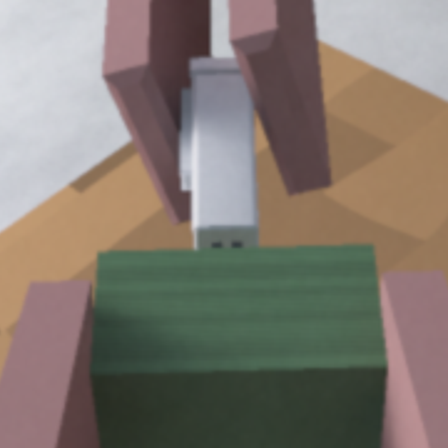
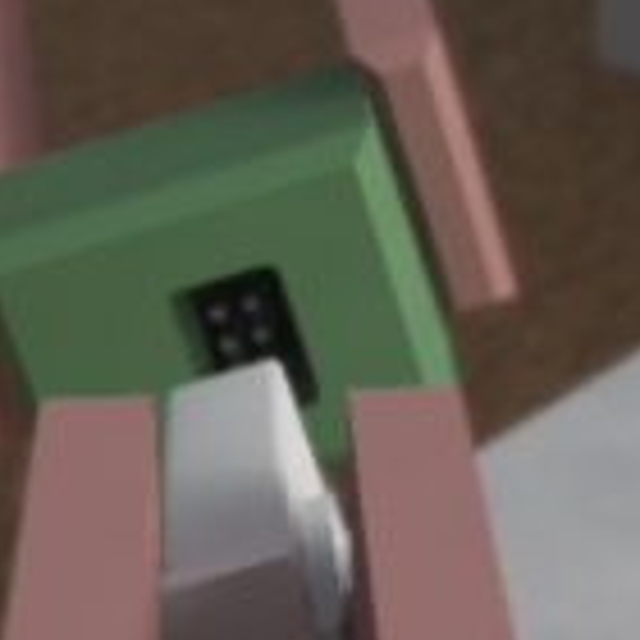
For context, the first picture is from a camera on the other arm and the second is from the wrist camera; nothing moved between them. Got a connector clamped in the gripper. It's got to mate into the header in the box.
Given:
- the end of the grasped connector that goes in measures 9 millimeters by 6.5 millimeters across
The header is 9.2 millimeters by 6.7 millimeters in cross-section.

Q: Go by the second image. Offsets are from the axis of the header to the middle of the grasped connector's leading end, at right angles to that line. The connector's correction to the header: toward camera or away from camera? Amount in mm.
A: Toward camera, 2.0 mm.
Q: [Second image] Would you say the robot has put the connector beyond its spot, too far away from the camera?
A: Yes
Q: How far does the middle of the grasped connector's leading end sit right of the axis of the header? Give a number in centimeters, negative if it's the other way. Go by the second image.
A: -0.01
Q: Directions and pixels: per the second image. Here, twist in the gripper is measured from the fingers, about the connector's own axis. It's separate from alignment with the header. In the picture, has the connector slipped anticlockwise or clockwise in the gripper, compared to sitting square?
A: anticlockwise
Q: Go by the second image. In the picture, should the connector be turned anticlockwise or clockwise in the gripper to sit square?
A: clockwise
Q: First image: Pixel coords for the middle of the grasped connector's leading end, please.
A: x=227, y=260
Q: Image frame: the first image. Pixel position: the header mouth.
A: x=221, y=314
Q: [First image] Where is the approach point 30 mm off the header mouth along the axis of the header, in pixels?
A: x=217, y=114
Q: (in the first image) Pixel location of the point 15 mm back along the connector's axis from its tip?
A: x=225, y=162
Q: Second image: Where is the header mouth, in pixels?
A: x=245, y=349
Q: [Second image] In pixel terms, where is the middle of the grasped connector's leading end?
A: x=246, y=445
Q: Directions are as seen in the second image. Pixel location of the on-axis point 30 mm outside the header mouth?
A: x=251, y=578
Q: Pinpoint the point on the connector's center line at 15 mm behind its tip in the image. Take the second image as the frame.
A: x=249, y=564
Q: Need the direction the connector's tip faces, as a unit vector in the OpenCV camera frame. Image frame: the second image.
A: [-0.05, -0.41, 0.91]
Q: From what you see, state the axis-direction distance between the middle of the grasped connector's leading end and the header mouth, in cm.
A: 0.93
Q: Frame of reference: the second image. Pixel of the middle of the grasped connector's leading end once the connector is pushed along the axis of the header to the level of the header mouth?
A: x=244, y=382
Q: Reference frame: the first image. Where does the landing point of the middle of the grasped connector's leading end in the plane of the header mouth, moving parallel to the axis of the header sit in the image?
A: x=228, y=328
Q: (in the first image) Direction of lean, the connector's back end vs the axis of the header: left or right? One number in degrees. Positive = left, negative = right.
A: 0
